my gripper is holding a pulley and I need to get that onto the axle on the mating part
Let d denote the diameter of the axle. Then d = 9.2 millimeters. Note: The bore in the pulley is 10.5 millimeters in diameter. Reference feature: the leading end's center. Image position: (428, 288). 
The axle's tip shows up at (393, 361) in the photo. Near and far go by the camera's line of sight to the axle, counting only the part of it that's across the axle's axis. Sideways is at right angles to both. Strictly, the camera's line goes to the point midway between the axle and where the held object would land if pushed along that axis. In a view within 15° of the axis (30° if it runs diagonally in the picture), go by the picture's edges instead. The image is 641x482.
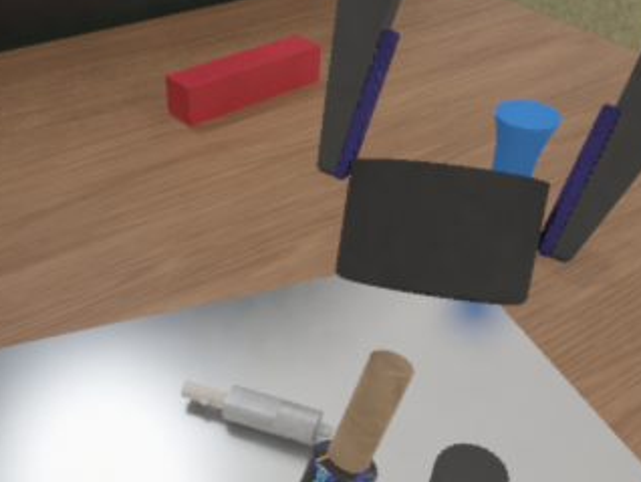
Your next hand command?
Tilt the pulley's back end 15 degrees right and 15 degrees to the near side, pivoting on its leading end. Move the pulley 3 mm to the near side. Then slide it straight on.
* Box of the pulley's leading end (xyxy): [334, 274, 526, 306]
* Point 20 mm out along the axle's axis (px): (436, 269)
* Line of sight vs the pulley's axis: 86 degrees
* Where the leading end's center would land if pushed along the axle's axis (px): (397, 355)
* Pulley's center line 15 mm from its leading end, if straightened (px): (462, 215)
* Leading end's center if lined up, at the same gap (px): (425, 294)
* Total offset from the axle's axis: 3 mm
